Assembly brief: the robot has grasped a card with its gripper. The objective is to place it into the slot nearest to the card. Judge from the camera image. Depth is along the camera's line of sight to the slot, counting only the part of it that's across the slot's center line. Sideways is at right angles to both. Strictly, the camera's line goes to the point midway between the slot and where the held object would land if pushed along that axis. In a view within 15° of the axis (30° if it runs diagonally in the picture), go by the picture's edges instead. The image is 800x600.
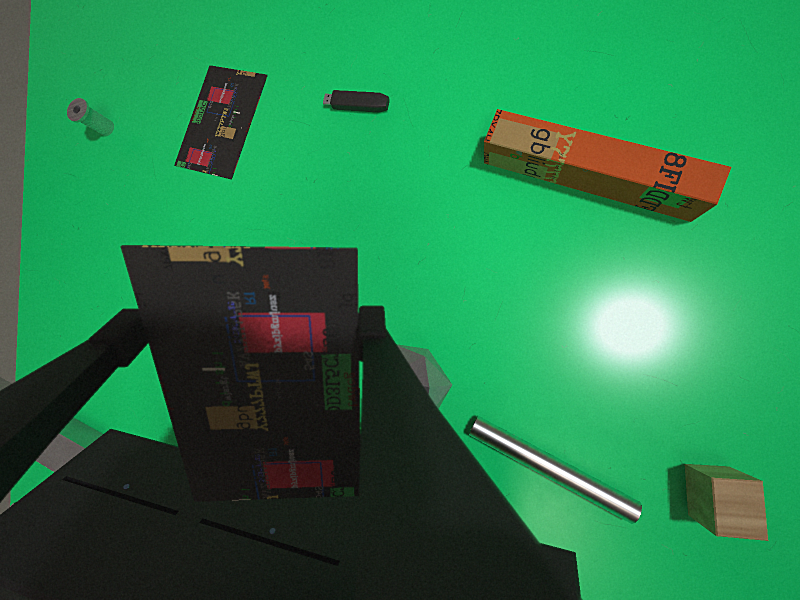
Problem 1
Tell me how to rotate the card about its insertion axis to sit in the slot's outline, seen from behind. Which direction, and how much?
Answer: Clockwise, 19.3 degrees
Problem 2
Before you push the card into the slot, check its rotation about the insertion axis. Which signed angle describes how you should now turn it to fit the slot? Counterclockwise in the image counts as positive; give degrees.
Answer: -19.3°
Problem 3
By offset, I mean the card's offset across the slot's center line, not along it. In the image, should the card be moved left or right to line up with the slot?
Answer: Left
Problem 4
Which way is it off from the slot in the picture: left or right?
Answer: Right
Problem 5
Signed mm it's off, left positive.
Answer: -6.5 mm
